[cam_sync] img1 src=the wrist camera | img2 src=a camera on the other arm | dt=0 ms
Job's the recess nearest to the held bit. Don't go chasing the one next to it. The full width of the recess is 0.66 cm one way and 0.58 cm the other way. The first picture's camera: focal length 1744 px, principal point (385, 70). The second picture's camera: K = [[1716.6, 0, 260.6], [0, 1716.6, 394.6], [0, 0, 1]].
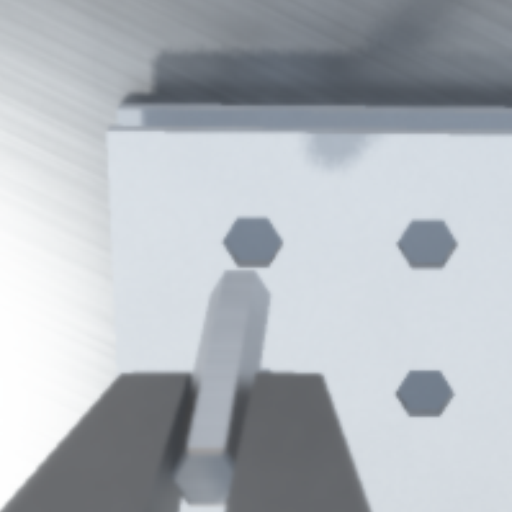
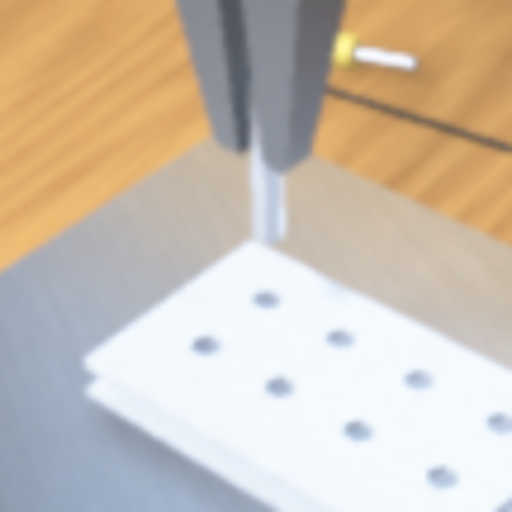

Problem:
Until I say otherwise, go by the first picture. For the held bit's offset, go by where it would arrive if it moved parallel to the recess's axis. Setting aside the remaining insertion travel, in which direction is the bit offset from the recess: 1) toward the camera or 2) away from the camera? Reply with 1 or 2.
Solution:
1
